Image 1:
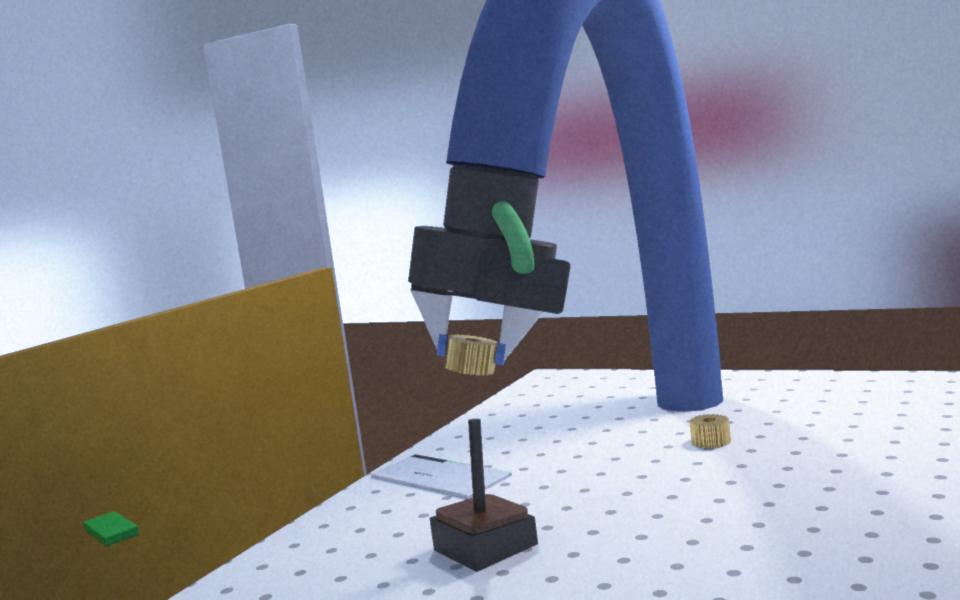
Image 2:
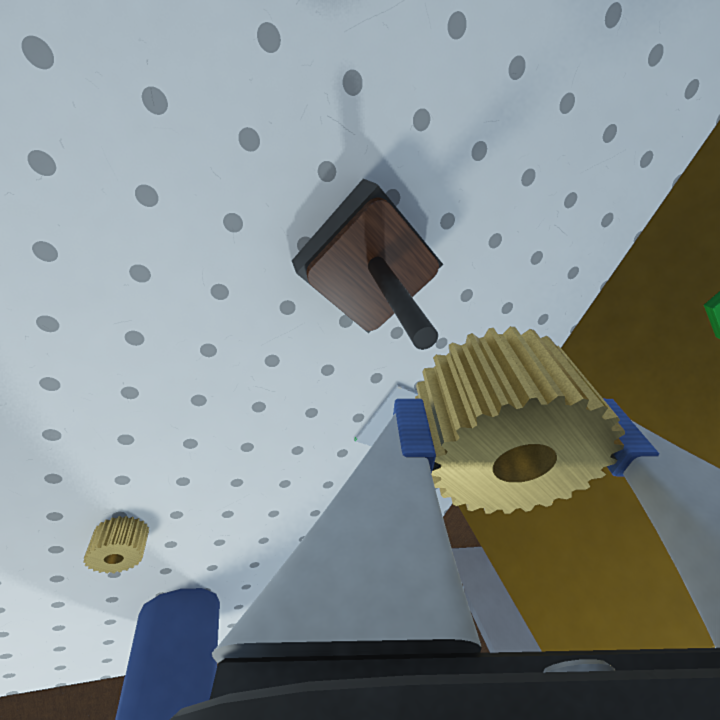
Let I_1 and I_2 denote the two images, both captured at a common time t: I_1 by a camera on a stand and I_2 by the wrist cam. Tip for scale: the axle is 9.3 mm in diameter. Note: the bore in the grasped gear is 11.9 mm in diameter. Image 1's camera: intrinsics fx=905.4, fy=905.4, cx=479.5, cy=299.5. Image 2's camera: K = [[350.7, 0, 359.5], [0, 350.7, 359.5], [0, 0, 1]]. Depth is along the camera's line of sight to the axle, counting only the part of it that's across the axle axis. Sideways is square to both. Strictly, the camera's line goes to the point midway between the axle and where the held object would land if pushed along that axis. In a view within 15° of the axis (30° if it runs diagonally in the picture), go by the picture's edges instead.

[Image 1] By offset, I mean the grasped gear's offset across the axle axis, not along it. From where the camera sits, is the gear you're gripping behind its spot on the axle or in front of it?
In front
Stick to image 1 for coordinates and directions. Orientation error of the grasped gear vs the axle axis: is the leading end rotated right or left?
left
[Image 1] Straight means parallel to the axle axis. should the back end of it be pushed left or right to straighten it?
left
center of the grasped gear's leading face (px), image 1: (469, 369)
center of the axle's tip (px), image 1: (474, 420)
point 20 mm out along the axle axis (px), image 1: (472, 392)
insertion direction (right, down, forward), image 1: [0.06, 0.99, 0.11]
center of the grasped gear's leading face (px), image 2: (489, 389)
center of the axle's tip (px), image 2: (425, 338)
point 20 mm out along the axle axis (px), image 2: (449, 374)
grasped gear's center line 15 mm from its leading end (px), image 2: (512, 438)
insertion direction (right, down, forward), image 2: [-0.21, -0.58, 0.79]
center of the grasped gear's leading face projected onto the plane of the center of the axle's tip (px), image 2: (429, 312)
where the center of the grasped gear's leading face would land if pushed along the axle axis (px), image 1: (472, 423)
